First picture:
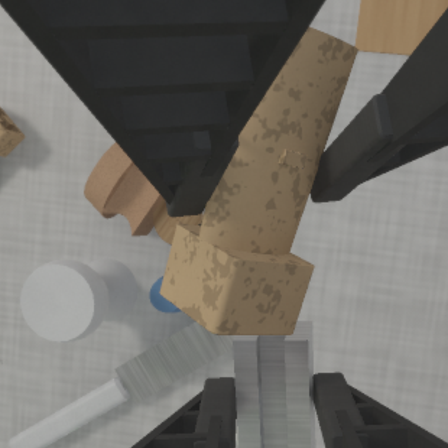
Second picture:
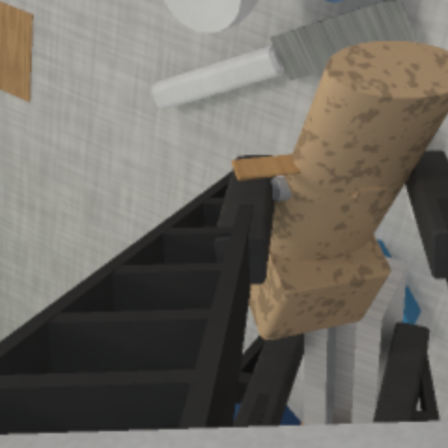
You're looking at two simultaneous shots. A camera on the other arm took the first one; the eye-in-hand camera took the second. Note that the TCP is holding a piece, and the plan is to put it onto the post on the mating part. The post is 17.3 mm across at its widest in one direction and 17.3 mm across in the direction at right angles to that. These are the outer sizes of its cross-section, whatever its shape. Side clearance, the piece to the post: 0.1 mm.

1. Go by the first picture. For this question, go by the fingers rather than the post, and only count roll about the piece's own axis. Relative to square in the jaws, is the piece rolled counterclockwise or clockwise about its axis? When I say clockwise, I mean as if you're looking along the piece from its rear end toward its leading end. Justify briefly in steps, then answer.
Across its leading end, its midline runs from (183, 312) to (264, 315)
Square in the fingers, that would run from (176, 305) to (273, 322)
So it's rolled about 22° counterclockwise
=> counterclockwise
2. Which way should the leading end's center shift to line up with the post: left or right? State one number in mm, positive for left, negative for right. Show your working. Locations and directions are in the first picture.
Leading end at (226, 314), post at (274, 330)
Gap along the axis ≈ 7.1 mm
Pushed straight on, it lands at (227, 344)
Its miss has a component of 47.1 px left
Scale that way ≈ 4.32 px/mm
Offset = 47.1 / 4.32 = 10.9 mm
=> -10.9
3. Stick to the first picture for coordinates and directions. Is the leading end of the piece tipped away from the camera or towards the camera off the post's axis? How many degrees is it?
4° away
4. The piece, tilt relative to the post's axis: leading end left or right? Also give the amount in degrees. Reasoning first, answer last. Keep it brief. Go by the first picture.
Leading end at (226, 314)
50 mm back along its center line: (291, 85)
If it were straight, that would be at (212, 75)
The difference has a component of 78.5 px right
At about 4.95 px/mm, that's 78.5 / 4.95 = 15.9 mm
Its rear end leans asin(15.9 / 50) = 19° that way, so its leading end points left
=> 19° left
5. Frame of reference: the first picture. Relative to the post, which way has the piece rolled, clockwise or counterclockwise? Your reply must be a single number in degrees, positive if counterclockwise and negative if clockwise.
+47
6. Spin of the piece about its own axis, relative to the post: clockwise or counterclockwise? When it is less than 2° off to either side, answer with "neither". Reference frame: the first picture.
counterclockwise
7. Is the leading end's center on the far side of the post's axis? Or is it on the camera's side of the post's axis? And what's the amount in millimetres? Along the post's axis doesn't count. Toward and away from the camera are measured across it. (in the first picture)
10.8 mm to the camera's side
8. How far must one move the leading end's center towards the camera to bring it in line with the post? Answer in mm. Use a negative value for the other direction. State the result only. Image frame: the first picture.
-10.8
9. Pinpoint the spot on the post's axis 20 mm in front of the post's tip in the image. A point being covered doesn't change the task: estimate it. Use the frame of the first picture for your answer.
(271, 247)
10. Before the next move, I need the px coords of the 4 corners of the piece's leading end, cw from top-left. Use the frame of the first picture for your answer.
(156, 292), (236, 296), (295, 335), (213, 335)
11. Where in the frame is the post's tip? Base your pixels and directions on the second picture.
(356, 278)
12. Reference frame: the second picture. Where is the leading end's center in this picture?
(294, 281)
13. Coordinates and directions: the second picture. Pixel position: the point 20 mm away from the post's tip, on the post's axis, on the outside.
(360, 208)
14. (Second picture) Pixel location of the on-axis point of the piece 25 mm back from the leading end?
(333, 205)
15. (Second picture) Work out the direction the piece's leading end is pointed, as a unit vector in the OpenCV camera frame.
[-0.31, 0.72, 0.62]
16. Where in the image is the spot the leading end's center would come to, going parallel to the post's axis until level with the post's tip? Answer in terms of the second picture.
(294, 306)
